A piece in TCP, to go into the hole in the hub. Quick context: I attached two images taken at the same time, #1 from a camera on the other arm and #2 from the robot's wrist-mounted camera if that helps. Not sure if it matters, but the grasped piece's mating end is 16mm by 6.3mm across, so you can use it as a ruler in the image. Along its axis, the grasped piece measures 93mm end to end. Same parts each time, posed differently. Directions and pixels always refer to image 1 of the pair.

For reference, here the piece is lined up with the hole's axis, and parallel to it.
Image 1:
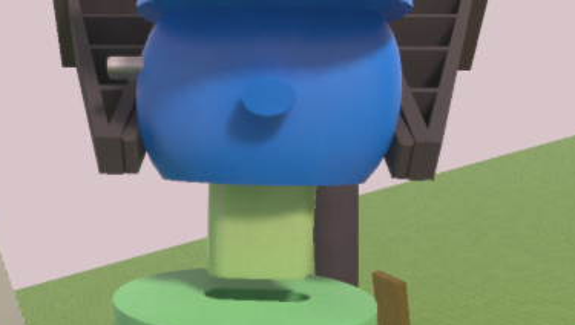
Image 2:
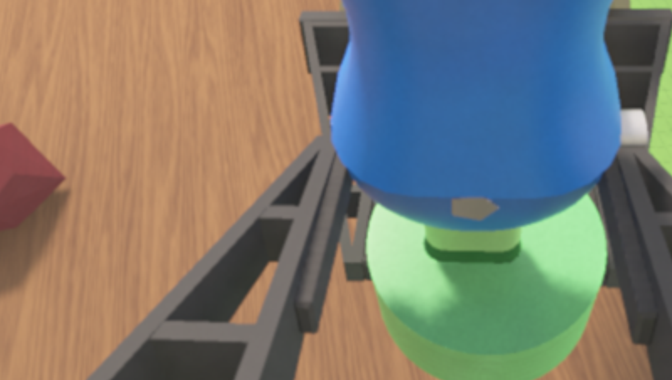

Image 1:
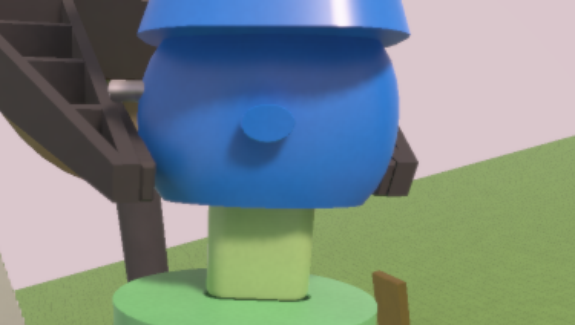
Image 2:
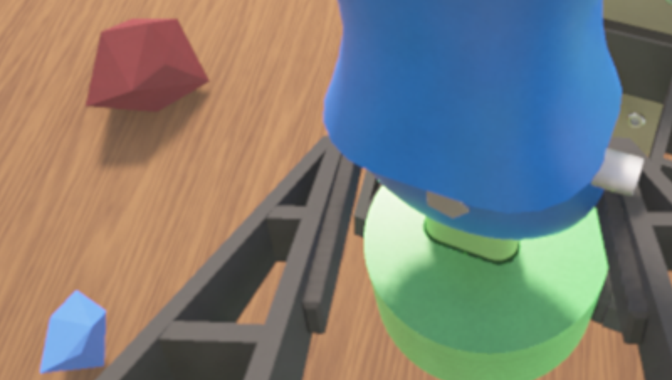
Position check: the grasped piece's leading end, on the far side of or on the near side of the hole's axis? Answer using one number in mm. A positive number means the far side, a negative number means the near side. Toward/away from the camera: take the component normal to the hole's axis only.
0.0

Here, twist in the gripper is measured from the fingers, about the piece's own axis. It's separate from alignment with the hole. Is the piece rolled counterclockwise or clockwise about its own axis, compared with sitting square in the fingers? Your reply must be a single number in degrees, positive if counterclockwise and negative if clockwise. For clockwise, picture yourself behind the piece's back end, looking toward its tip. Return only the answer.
-21

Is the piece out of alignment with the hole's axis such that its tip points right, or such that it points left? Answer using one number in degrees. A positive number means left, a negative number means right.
0

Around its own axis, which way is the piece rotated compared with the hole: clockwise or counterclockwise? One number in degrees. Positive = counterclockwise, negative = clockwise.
0

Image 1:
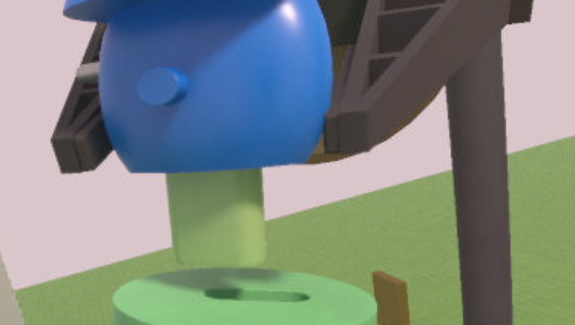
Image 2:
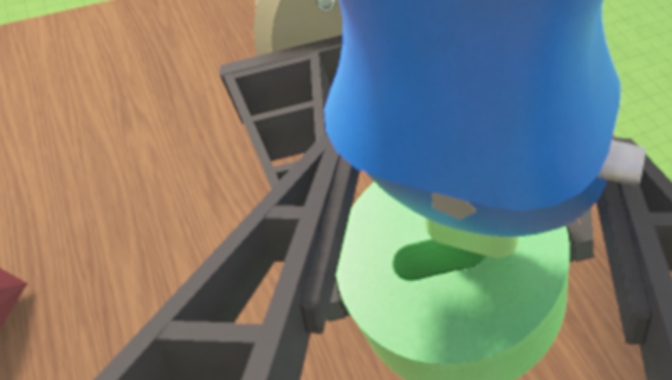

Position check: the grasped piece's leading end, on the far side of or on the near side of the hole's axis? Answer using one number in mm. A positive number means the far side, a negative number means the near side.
0.2

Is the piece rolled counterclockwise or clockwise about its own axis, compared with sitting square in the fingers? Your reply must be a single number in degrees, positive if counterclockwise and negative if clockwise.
-16

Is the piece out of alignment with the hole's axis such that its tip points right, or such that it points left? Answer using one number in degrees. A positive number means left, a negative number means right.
-6

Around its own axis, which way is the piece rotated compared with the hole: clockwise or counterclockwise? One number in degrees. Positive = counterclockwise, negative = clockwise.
-30

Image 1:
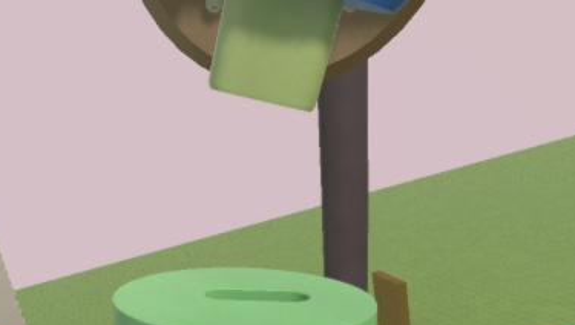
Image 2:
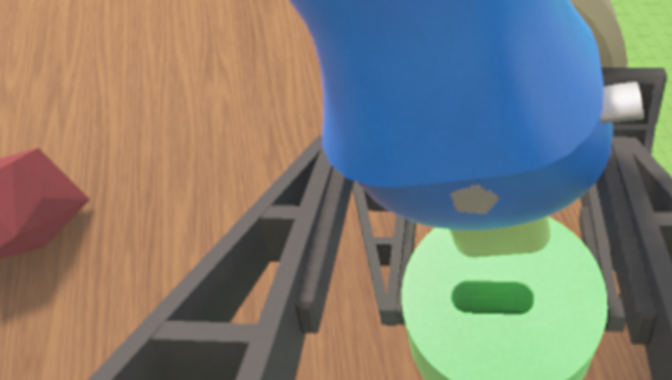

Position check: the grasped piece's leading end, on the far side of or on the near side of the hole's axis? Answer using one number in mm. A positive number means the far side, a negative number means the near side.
2.5

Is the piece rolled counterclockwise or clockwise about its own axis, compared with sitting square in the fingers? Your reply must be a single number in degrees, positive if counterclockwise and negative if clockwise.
0

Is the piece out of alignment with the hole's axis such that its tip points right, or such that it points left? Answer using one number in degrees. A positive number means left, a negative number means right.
12

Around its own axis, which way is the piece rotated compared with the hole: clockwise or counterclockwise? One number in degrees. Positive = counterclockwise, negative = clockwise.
0

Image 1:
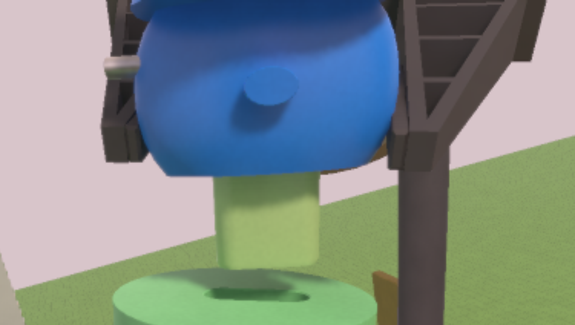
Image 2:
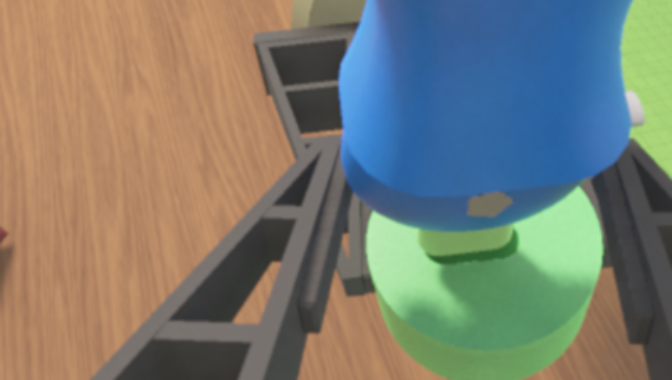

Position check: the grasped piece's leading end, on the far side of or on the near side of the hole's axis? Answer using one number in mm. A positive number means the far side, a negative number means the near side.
1.3

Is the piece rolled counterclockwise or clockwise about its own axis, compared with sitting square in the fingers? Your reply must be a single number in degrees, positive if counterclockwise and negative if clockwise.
12

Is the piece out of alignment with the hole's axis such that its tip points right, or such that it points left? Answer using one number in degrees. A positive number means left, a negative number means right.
-4

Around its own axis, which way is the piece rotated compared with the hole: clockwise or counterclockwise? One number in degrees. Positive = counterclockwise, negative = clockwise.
3

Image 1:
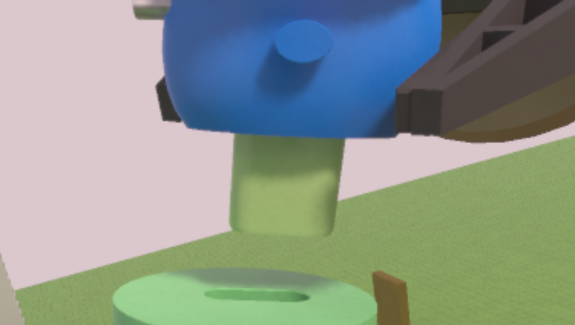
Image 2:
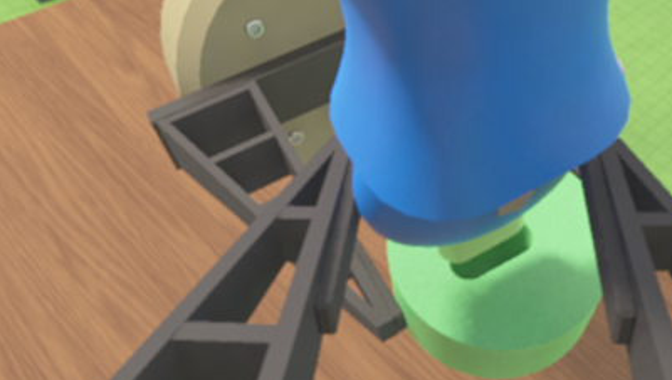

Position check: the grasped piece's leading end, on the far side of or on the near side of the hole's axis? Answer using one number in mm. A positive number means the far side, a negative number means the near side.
0.6

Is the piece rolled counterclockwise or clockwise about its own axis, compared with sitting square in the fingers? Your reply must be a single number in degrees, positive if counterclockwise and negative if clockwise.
32

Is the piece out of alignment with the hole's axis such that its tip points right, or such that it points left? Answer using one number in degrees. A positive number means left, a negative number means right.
2

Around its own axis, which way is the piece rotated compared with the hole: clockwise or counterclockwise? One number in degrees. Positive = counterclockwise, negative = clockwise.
0
